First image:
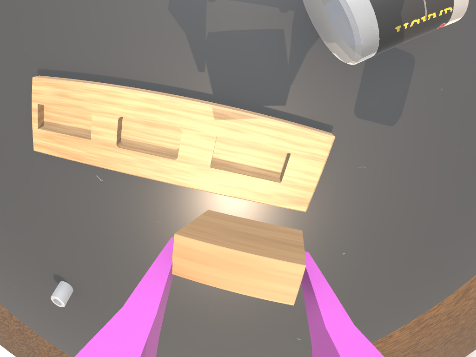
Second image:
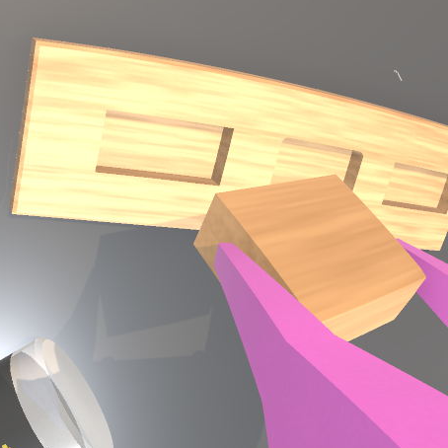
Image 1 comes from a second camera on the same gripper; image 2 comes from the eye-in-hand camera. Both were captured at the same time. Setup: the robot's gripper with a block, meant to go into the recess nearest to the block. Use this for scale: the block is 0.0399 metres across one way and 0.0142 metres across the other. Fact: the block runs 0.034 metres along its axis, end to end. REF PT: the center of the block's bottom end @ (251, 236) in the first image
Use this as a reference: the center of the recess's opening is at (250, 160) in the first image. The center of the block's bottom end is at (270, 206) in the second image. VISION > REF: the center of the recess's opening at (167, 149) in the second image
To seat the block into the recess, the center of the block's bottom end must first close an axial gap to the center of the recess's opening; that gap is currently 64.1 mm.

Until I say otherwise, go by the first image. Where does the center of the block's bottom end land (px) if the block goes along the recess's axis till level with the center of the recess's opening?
(247, 171)
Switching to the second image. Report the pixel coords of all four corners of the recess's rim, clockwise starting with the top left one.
(106, 109), (234, 128), (219, 186), (94, 172)
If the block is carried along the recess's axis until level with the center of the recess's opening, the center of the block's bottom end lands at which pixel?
(171, 126)
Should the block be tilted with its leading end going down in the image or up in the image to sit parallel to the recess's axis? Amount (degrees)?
Down, 18°
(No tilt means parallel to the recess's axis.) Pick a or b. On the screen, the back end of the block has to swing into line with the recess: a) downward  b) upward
b
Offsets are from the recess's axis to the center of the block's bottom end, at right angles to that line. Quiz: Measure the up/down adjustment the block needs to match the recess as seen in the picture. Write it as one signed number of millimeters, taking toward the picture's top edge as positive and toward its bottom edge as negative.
-7.9 mm
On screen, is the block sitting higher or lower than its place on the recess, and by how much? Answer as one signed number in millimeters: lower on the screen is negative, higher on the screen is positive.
+7.9 mm
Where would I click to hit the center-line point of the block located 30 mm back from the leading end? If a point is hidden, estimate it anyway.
(349, 306)
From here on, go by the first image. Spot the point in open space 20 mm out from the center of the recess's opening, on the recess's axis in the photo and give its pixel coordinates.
(251, 174)
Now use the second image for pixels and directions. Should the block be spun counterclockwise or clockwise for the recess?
Clockwise
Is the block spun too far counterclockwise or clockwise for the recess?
Counterclockwise
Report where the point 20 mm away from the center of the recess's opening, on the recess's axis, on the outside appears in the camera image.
(190, 170)
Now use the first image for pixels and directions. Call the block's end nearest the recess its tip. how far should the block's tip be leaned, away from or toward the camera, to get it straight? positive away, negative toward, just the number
-21°
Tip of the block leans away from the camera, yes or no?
Yes
